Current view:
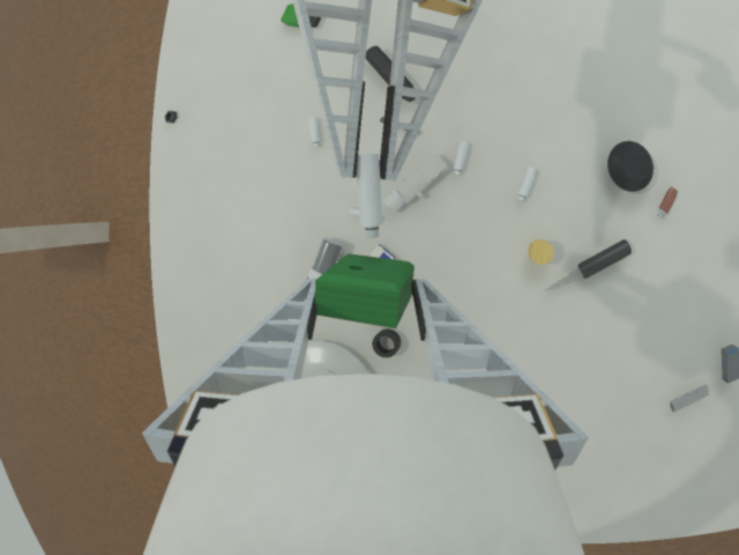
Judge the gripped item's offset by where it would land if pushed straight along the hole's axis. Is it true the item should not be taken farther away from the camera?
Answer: Yes

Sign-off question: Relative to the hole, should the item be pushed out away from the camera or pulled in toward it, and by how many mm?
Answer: In toward the camera, 4.4 mm

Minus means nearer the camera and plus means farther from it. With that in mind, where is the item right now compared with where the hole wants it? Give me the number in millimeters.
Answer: +4.4 mm

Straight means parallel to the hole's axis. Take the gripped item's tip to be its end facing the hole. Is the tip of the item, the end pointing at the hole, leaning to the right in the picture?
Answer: Yes

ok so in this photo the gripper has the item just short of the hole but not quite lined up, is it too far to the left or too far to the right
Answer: too far to the right

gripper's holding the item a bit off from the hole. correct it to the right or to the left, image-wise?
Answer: to the left

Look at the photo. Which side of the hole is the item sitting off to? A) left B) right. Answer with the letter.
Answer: B
